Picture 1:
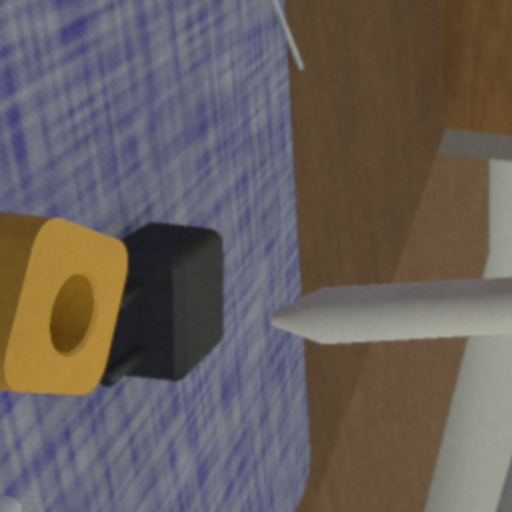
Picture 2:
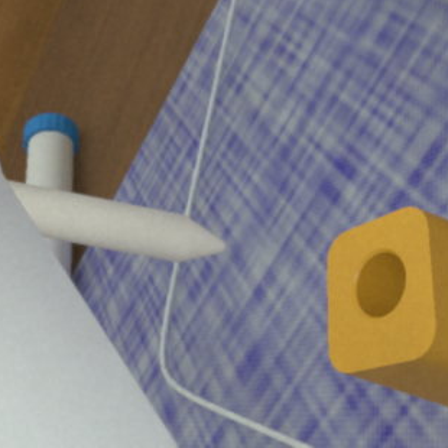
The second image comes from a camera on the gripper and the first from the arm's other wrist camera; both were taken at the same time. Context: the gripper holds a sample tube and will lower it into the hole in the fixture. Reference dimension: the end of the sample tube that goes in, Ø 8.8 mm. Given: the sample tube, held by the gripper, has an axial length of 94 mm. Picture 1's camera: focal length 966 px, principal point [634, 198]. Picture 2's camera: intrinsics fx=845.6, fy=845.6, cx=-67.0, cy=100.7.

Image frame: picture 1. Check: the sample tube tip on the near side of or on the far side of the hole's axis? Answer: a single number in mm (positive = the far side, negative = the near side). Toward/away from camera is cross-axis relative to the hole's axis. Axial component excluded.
-2
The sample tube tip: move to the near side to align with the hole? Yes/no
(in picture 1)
No
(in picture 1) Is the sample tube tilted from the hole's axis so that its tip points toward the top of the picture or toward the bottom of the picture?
Down
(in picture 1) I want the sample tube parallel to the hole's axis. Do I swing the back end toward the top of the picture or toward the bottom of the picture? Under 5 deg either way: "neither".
Down
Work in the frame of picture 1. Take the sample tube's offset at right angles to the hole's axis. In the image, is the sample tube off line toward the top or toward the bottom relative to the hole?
Toward the top
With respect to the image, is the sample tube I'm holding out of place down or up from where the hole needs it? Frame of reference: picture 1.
up
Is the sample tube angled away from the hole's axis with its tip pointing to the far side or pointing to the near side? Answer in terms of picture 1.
Far side
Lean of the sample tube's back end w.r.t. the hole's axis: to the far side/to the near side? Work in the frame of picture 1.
Near side
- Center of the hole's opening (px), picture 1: [75, 313]
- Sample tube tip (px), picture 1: [273, 318]
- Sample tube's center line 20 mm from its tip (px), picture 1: [399, 311]
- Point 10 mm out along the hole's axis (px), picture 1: [138, 320]
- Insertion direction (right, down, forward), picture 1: [-0.99, -0.11, -0.02]
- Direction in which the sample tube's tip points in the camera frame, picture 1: [-1.00, 0.06, 0.02]
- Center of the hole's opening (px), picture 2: [377, 283]
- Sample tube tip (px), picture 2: [222, 246]
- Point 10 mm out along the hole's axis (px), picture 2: [332, 267]
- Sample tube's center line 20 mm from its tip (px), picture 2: [116, 226]
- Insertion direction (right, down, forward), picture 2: [0.93, 0.33, 0.16]
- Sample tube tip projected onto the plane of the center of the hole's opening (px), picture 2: [368, 297]
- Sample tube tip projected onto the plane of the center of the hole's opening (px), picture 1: [72, 296]
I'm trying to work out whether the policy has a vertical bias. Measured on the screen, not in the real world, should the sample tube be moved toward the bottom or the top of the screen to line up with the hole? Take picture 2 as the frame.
Top
